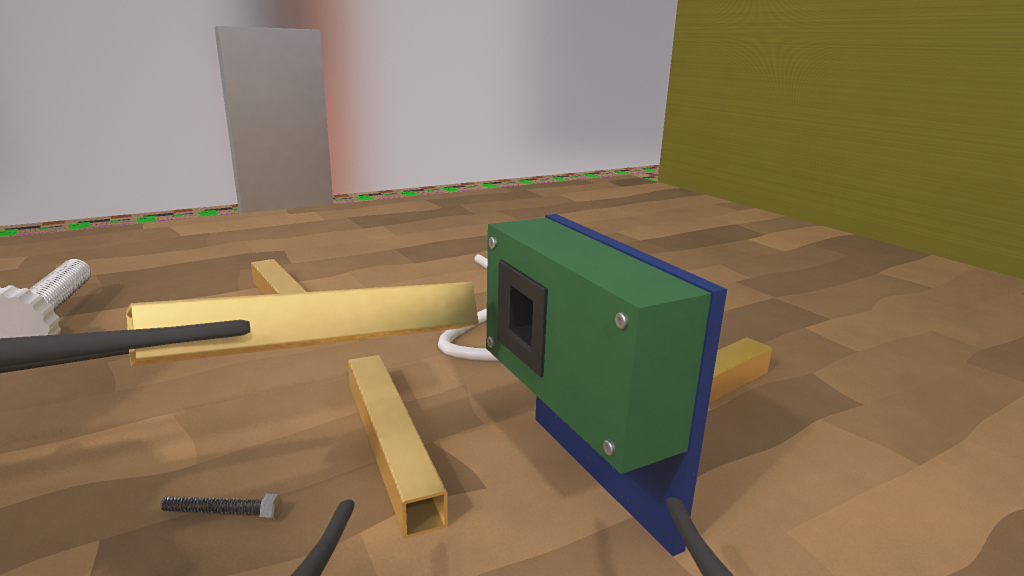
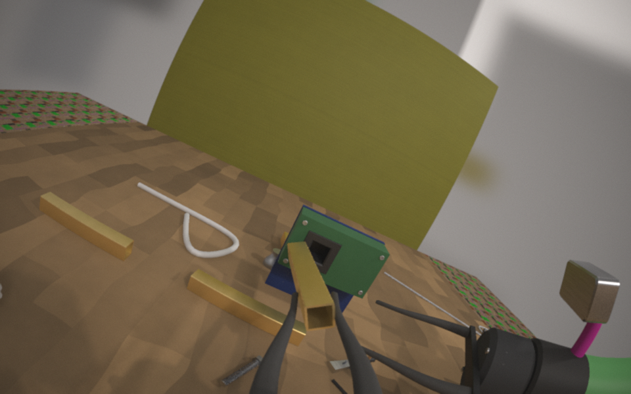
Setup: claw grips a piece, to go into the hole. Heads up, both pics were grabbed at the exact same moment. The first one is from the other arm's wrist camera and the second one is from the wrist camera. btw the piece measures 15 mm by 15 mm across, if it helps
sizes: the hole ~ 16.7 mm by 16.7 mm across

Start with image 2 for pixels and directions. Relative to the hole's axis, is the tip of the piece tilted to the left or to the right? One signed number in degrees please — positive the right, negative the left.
-10
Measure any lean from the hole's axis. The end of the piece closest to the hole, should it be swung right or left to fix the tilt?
It should be swung right.
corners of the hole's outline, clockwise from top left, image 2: x=313, y=241, x=330, y=249, x=322, y=265, x=304, y=257
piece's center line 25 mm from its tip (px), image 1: x=400, y=311
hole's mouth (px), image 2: x=317, y=253
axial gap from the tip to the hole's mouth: 11.8 mm
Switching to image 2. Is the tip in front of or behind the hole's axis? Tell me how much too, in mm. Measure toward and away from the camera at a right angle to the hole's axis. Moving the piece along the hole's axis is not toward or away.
5.9 mm in front
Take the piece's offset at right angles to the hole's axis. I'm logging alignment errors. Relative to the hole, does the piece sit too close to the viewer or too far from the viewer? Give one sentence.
It sits too close to the viewer.
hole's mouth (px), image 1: x=518, y=316
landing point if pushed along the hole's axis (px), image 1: x=494, y=300
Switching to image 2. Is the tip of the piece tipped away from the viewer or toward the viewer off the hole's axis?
away
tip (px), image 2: x=297, y=250
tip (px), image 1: x=464, y=305
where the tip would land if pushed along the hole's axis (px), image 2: x=298, y=245
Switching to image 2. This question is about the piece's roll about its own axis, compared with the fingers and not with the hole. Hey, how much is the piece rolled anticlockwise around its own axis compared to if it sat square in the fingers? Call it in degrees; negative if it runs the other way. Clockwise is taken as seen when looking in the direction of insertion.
3
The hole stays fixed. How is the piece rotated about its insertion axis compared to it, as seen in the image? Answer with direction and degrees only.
counterclockwise 29 degrees
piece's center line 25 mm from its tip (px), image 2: x=300, y=262
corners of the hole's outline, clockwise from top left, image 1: x=507, y=286, x=531, y=302, x=529, y=348, x=506, y=329
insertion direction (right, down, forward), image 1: [0.88, -0.15, 0.45]
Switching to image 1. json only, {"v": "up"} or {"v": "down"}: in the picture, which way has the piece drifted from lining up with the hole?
{"v": "up"}
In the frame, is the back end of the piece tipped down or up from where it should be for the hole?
up
